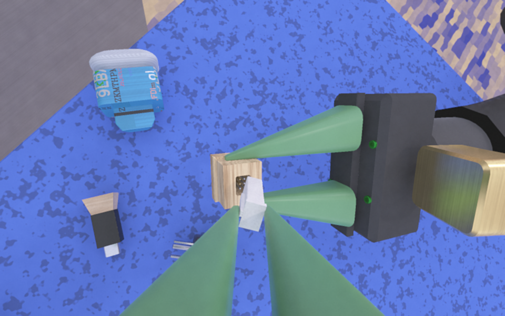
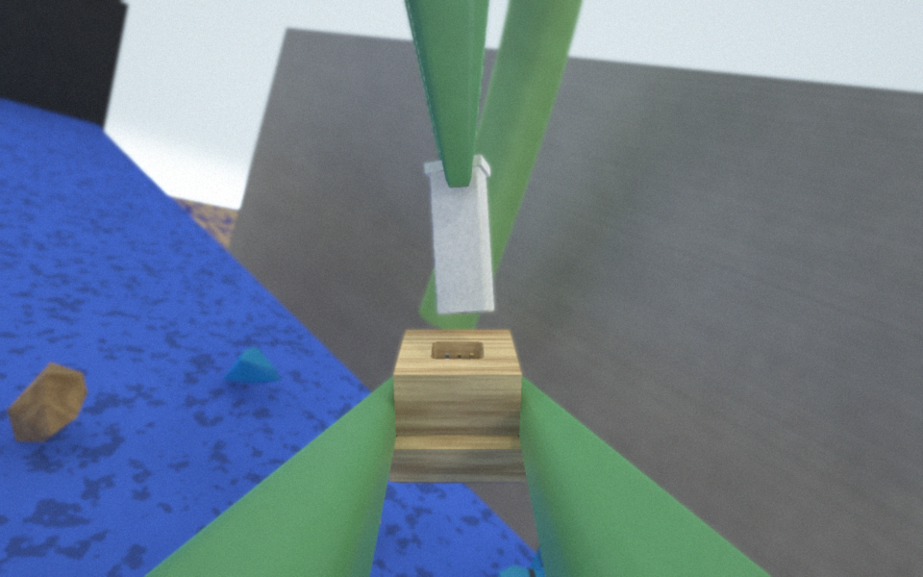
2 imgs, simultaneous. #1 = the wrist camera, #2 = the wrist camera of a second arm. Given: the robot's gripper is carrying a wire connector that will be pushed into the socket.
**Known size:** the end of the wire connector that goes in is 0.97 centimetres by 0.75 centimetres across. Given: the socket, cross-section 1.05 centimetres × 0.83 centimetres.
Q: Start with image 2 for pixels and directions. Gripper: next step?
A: Swing the wire connector's tail end 4° to the right and 21° nearer to the camera, pivoting on its leading end. Roll it 16° anticlockwise, as seen from its tail end. Move the wire connector 0.17 cm to the left and 0.16 cm further from the camera. Then guide it straight in.

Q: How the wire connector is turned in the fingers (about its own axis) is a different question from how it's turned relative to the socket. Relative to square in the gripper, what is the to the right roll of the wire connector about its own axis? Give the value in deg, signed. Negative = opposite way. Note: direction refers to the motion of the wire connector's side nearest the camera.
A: -16

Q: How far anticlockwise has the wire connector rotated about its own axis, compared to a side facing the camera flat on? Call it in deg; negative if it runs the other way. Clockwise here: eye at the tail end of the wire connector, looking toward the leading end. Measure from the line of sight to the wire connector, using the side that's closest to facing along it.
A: -15
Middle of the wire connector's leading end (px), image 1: (252, 186)
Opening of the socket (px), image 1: (243, 185)
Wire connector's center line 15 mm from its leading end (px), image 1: (252, 200)
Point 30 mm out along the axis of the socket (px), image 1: (267, 207)
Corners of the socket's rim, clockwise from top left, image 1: (235, 176), (250, 174), (250, 193), (236, 195)
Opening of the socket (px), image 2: (457, 349)
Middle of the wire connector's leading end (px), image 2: (466, 313)
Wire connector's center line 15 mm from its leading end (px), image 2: (462, 236)
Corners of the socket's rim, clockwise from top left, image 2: (432, 341), (482, 341), (484, 359), (430, 359)
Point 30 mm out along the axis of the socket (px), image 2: (457, 199)
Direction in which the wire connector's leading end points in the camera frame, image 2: [0.06, 1.00, -0.07]
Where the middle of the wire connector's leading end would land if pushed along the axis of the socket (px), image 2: (466, 353)
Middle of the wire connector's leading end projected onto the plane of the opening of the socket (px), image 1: (246, 181)
